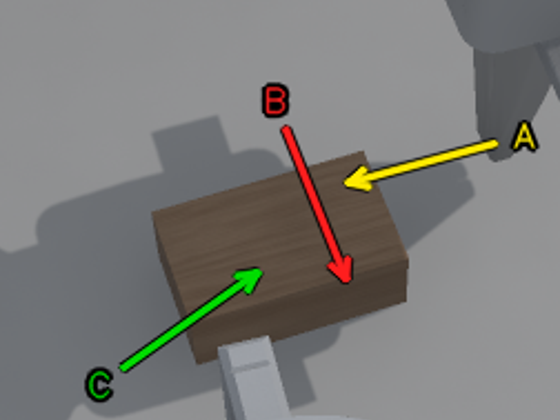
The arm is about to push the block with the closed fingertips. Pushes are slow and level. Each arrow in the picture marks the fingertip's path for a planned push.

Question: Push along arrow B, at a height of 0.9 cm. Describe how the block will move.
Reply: It slides, and turns clockwise by about 50° (seen from above).
